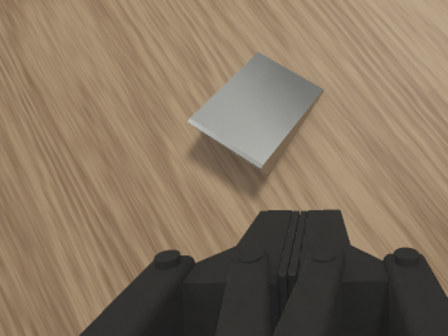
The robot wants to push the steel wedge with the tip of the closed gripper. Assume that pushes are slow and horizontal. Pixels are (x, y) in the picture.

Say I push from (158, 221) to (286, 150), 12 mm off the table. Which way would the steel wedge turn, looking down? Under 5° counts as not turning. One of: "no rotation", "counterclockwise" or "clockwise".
counterclockwise

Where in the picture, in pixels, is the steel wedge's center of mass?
(253, 118)

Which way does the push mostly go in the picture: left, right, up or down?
right
